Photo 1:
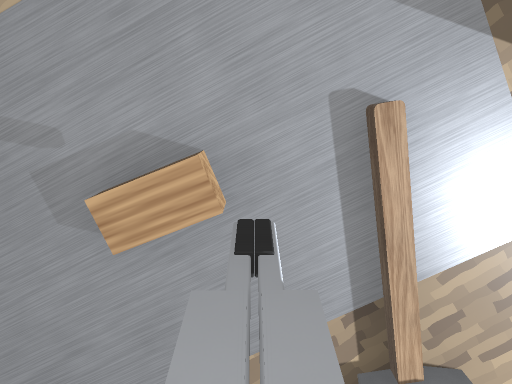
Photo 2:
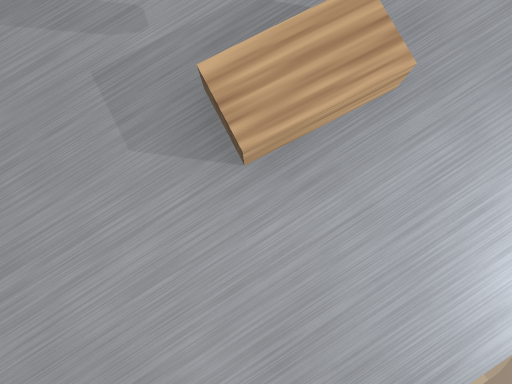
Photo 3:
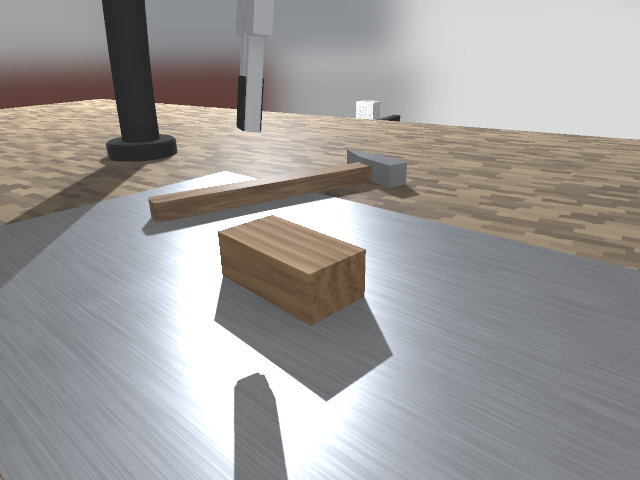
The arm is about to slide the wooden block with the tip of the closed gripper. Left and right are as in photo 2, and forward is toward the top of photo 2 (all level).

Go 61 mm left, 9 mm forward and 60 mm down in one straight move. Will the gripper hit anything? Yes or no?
Yes
